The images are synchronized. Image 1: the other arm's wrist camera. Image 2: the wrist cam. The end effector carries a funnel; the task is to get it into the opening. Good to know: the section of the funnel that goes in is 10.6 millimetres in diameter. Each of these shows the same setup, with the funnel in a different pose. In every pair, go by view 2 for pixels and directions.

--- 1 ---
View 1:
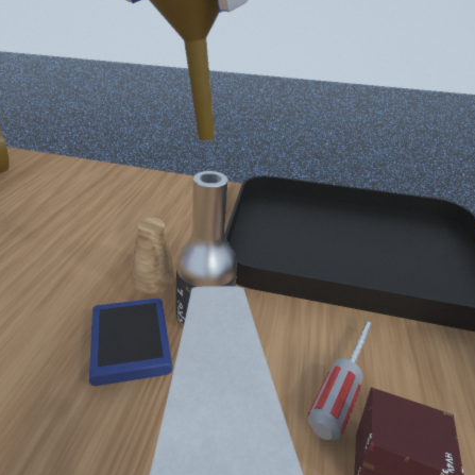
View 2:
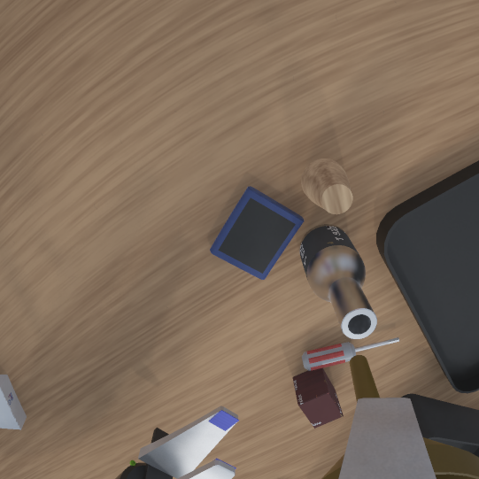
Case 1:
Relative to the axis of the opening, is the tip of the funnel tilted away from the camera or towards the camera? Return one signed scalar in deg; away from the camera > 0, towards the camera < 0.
+7
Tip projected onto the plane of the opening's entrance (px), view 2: (345, 330)

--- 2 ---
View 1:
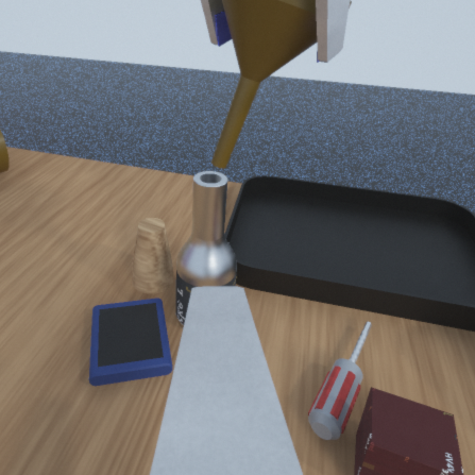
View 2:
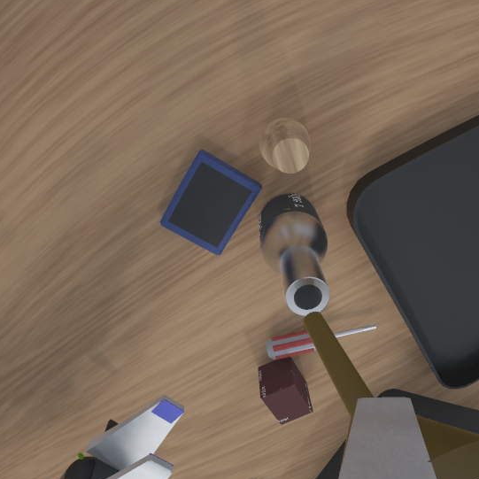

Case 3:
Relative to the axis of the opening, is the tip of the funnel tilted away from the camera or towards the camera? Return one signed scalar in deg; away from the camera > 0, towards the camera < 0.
-13
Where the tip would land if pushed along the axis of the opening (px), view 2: (309, 307)
